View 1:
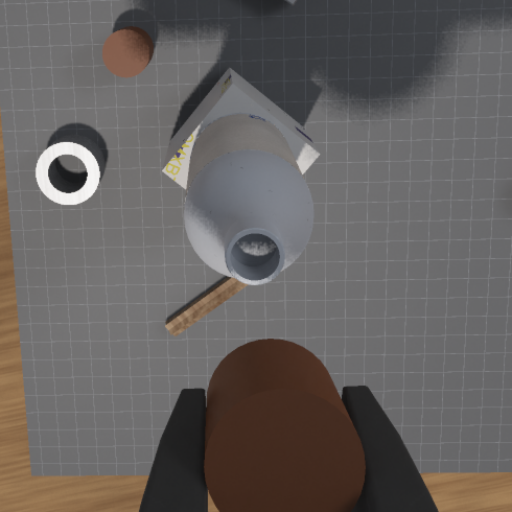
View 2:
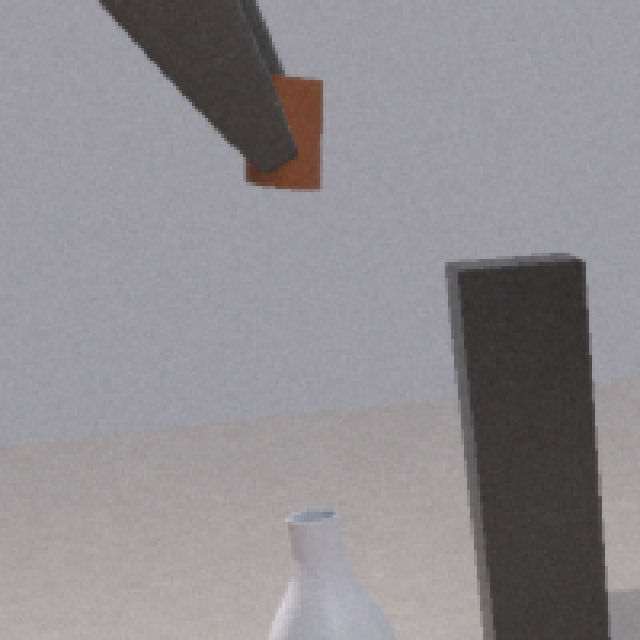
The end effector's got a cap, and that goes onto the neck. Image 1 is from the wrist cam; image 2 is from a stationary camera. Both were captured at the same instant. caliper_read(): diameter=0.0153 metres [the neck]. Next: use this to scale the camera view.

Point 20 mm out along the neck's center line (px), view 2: [302, 448]
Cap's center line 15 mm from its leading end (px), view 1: [277, 434]
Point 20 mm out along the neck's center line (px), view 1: [259, 283]
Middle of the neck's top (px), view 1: [255, 257]
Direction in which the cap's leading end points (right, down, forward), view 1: [0.05, -0.09, 0.99]
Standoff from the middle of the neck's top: 90.4 mm

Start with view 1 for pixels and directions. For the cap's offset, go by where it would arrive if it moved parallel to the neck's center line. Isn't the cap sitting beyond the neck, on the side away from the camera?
No
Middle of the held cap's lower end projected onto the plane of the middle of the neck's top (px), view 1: [248, 238]
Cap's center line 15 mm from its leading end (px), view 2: [284, 125]

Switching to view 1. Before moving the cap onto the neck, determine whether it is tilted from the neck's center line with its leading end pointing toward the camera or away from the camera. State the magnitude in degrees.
Away, 9 deg

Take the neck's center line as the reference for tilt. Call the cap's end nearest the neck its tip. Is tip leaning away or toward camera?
away
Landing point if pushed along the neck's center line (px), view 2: [330, 513]
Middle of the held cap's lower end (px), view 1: [271, 401]

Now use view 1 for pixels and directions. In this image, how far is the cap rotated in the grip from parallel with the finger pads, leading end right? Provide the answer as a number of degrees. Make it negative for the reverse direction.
0
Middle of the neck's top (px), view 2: [312, 515]
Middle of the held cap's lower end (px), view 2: [283, 185]
